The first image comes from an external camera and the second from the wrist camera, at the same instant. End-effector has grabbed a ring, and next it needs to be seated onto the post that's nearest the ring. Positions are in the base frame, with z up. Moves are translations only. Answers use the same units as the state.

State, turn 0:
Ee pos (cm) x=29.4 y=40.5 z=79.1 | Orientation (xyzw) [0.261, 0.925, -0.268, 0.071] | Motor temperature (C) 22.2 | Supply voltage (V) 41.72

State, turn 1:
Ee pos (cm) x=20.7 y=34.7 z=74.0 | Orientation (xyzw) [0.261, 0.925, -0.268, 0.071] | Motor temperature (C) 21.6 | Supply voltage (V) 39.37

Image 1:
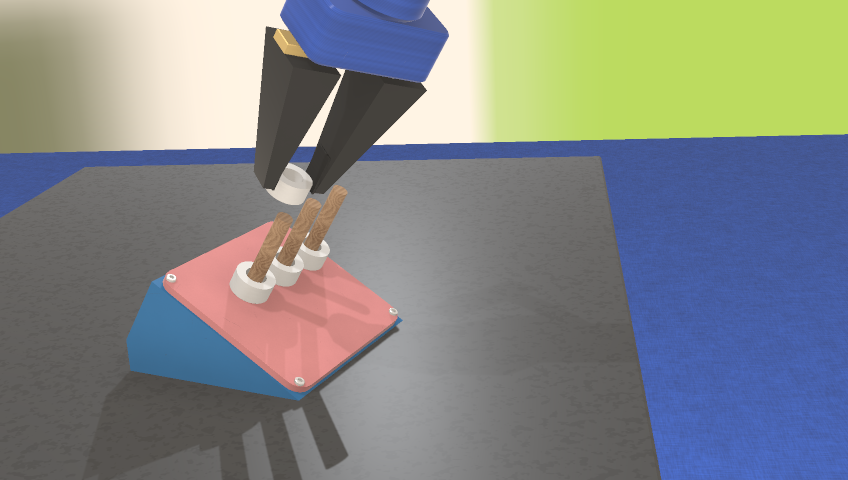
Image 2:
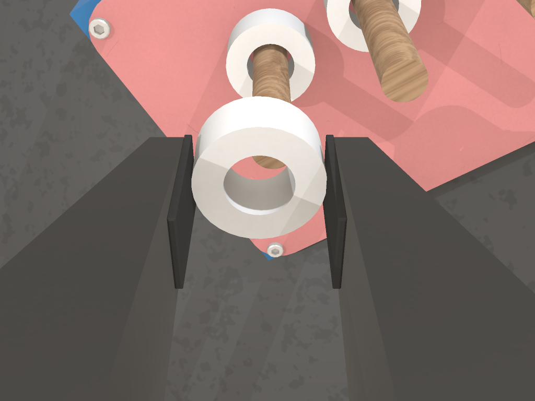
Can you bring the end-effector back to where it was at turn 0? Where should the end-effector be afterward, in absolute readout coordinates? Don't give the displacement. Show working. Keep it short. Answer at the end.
Now at x=20.7 y=34.7 z=74.0
Move by x=8.7 y=5.8 z=5.1
x: 20.7 + 8.7 = 29.4
y: 34.7 + 5.8 = 40.5
z: 74.0 + 5.1 = 79.1
Final answer: x=29.4 y=40.5 z=79.1
